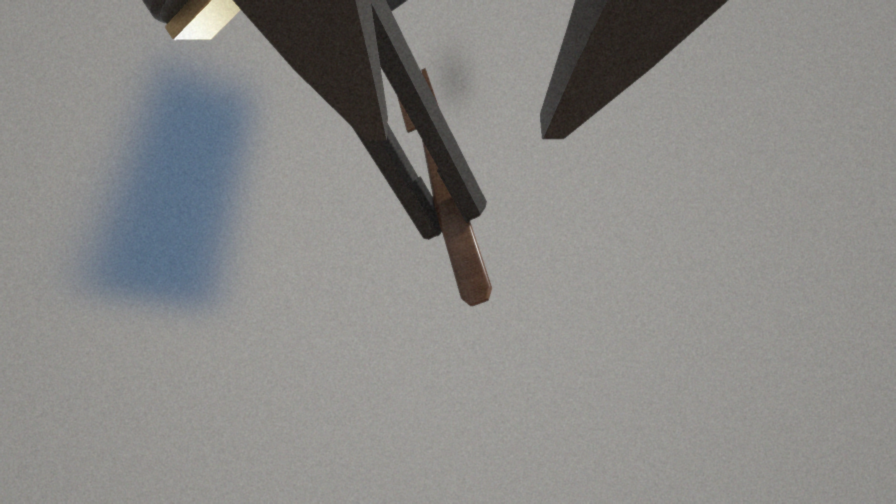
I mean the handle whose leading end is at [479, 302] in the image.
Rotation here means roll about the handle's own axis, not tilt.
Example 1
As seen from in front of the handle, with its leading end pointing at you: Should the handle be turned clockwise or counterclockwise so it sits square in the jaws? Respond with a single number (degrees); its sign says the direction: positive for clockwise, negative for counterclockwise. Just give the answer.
-17
